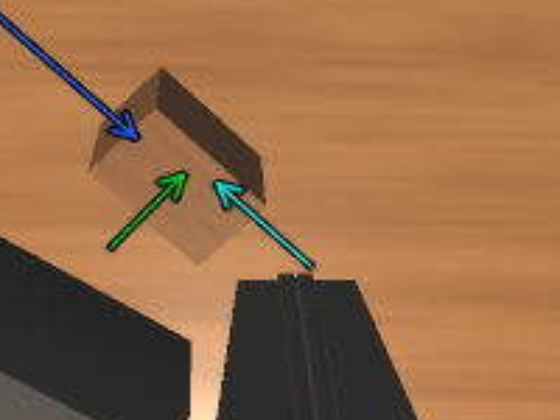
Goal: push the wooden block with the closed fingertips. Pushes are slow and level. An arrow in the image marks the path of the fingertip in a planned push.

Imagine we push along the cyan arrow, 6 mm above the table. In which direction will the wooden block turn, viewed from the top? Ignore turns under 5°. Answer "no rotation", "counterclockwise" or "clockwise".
no rotation
